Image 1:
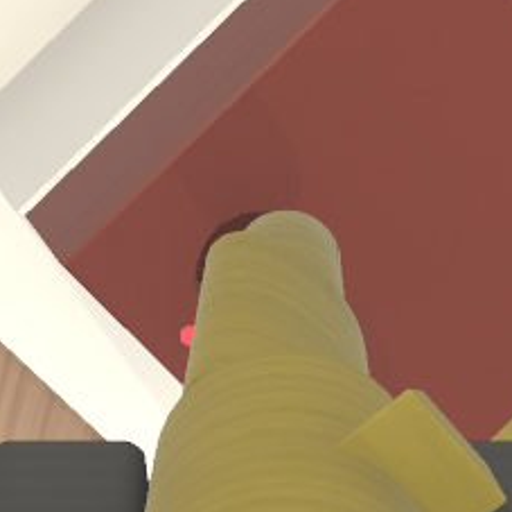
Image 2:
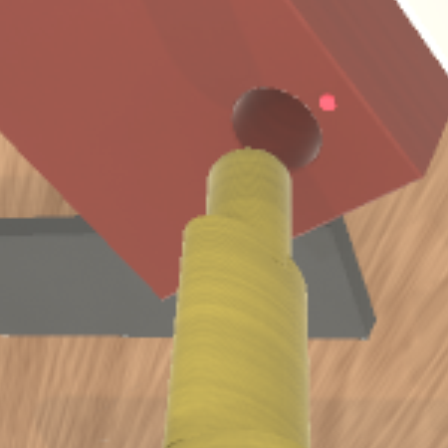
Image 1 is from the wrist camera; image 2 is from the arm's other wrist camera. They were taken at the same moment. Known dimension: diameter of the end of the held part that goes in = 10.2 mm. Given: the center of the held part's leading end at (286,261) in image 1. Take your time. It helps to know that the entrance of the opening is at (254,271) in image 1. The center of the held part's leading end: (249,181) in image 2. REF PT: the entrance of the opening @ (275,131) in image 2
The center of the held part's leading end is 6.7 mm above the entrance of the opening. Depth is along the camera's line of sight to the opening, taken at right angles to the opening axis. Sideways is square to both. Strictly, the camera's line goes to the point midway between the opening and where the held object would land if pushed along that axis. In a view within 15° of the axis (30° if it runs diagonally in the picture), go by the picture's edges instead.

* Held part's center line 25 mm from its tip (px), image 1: (286,356)
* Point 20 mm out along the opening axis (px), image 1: (323,335)
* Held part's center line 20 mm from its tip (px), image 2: (245,295)
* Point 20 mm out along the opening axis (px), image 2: (217,235)
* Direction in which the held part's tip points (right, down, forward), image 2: [-0.01, -0.81, 0.59]
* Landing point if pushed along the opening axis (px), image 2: (267,148)
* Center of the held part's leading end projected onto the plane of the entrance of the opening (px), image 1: (264,242)
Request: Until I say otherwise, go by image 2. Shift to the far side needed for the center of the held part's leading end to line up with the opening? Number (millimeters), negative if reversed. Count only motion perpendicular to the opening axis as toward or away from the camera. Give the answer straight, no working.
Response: -3.0
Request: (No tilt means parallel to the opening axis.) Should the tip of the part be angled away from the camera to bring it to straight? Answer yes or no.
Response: no
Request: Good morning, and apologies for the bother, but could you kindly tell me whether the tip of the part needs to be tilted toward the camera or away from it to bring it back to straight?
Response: Toward
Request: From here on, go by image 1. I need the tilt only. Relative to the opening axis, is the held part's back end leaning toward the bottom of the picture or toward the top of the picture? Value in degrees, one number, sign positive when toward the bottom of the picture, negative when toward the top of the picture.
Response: 1
